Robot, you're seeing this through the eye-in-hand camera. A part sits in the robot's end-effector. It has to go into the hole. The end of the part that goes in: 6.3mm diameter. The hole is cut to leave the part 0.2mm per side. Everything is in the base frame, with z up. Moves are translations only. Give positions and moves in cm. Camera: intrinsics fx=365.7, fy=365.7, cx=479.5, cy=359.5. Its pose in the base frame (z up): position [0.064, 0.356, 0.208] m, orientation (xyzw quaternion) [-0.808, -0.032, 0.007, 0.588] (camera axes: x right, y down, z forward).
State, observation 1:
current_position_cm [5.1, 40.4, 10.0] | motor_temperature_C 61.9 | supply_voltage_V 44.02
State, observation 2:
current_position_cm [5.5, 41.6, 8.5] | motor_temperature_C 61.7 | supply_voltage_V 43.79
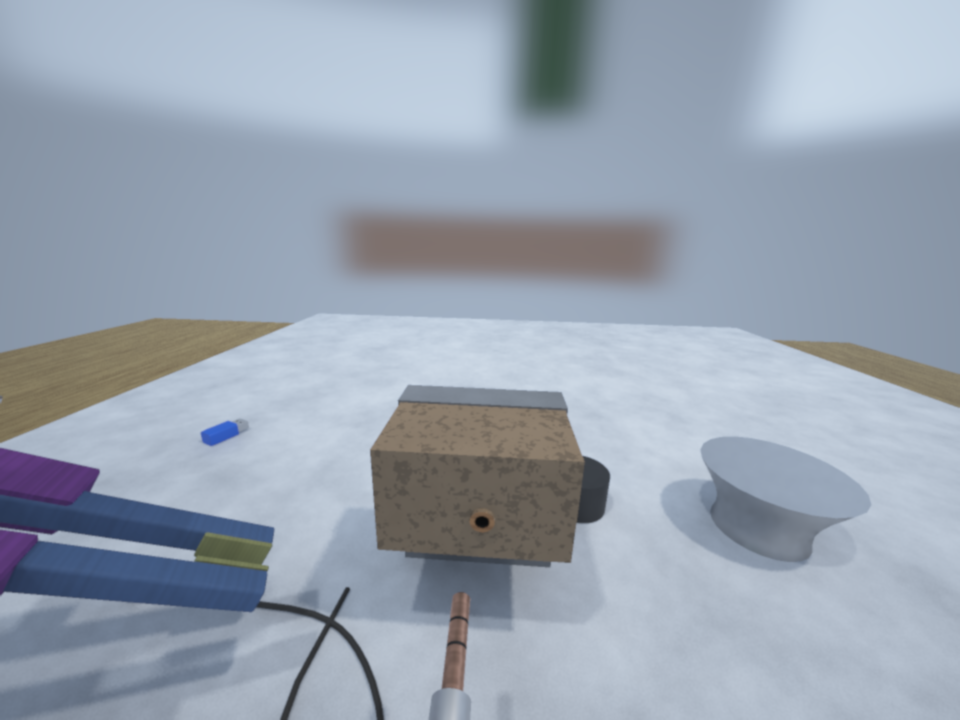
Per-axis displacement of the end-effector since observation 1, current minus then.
[0.4, 1.2, -1.5]

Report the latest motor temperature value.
61.7 C

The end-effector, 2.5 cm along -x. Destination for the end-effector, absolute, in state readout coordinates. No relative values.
[3.0, 41.6, 8.5]

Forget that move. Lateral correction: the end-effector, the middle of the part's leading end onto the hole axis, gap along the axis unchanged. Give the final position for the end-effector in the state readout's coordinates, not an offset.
[6.0, 41.6, 8.5]
